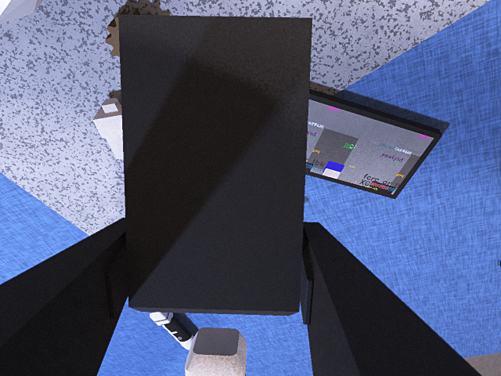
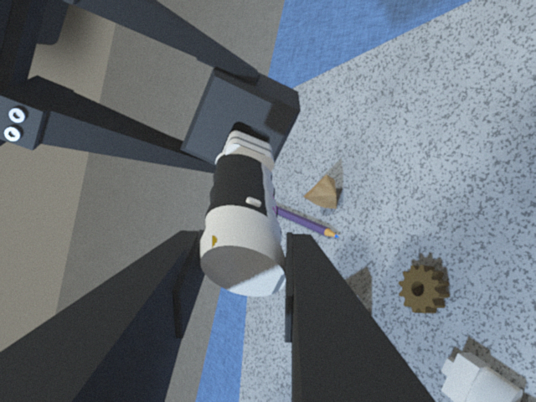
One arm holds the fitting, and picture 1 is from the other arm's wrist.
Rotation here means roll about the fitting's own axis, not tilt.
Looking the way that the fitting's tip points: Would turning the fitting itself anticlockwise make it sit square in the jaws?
Yes

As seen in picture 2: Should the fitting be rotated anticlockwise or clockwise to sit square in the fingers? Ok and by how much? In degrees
Anticlockwise, 23.0°

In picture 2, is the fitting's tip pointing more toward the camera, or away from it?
Away

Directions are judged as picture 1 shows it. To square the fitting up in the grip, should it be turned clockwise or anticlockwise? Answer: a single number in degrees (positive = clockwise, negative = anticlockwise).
23.0

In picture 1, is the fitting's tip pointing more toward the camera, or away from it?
Toward
